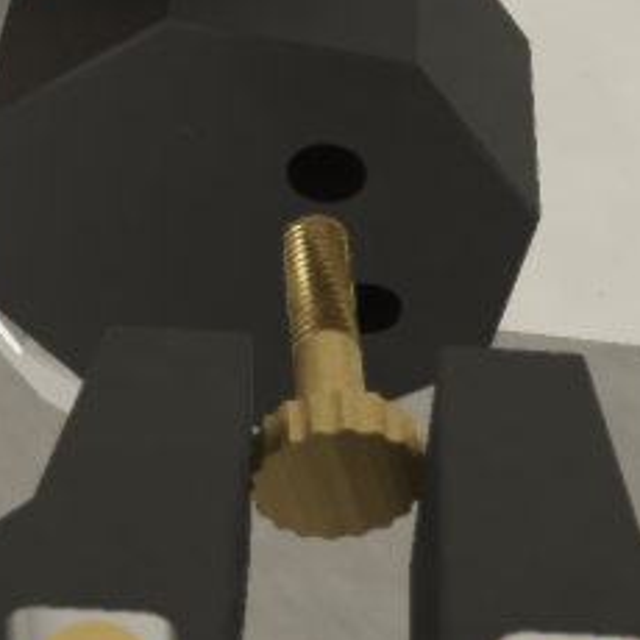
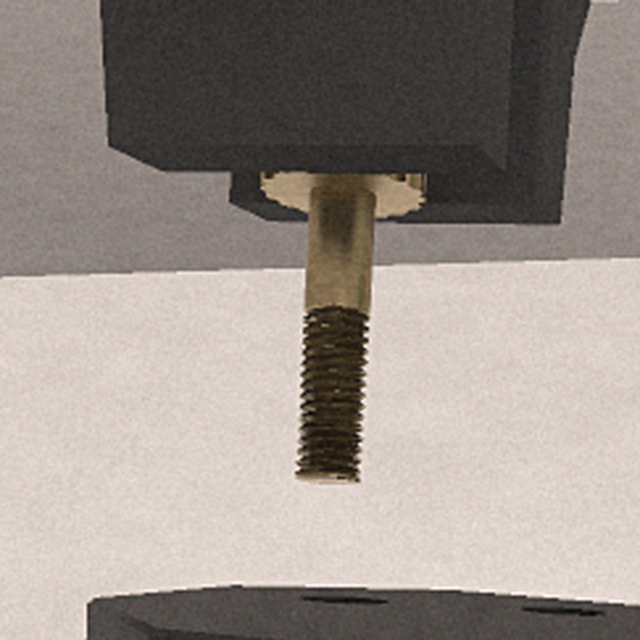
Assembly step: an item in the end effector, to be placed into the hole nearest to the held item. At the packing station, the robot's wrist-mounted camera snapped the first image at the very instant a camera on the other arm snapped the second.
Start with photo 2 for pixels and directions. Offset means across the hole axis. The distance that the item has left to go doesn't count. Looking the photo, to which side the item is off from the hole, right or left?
Left

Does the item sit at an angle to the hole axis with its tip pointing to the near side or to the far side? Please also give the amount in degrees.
near side, 7 deg

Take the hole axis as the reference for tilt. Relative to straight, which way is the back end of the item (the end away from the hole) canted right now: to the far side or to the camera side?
Far side

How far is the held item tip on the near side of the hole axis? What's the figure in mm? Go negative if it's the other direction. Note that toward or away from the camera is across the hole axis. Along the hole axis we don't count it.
+0.1
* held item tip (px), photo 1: (314, 236)
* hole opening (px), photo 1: (326, 173)
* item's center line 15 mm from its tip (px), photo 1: (333, 423)
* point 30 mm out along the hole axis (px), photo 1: (302, 561)
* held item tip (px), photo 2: (328, 481)
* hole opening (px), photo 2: (343, 600)
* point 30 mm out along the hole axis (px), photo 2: (366, 72)
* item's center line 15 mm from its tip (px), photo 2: (341, 224)
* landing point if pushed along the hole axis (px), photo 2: (323, 599)
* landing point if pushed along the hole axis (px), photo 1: (319, 160)
